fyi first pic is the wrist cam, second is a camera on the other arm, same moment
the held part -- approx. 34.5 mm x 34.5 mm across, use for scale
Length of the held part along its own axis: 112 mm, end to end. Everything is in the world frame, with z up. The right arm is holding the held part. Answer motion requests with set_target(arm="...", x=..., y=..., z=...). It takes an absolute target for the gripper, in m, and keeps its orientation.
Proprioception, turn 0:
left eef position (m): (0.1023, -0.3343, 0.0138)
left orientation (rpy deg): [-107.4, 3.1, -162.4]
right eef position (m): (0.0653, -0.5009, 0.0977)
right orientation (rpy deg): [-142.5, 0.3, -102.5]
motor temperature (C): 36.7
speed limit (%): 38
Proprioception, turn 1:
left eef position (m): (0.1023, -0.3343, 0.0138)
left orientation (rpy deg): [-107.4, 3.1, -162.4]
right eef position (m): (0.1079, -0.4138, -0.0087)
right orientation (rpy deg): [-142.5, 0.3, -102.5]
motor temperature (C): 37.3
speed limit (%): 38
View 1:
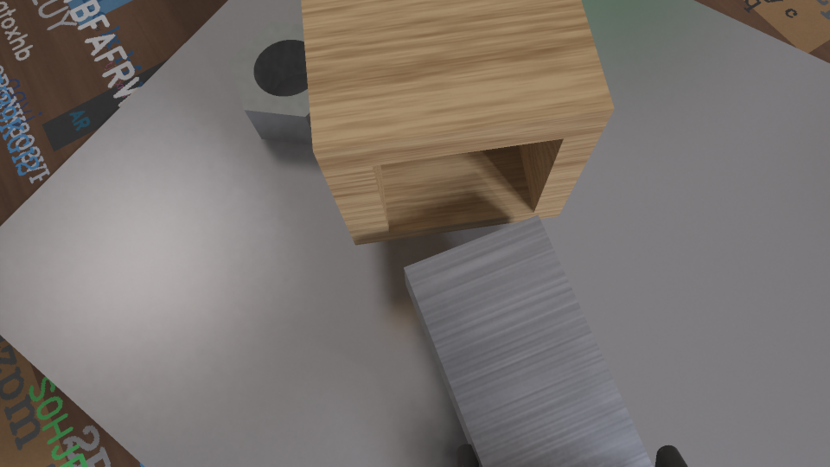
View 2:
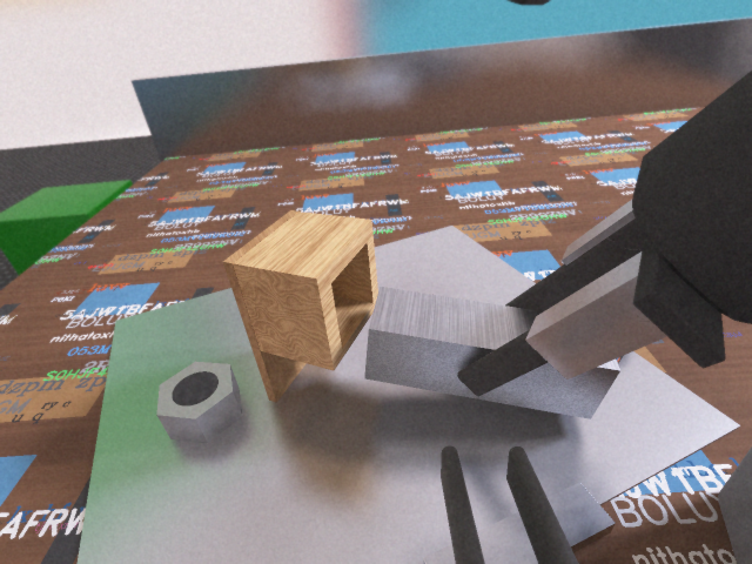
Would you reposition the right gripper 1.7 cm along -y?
set_target(arm="right", x=0.1079, y=-0.4308, z=-0.0087)
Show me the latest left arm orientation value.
[-107.4, 3.1, -162.4]
